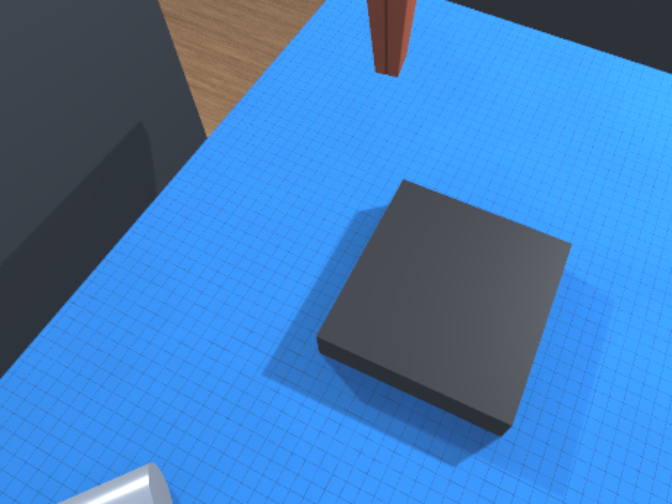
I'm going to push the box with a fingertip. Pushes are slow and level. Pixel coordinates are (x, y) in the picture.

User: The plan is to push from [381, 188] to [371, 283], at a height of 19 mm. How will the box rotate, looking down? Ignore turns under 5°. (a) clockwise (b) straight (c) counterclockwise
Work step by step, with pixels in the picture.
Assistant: In the picture, it goes mostly down.
The center of mass is at [448, 297]. Projected to the push's height, it's at [449, 293].
The push's line passes left of the center of mass.
Pushing down, left of the center of mass, turns it counterclockwise.
Answer: c
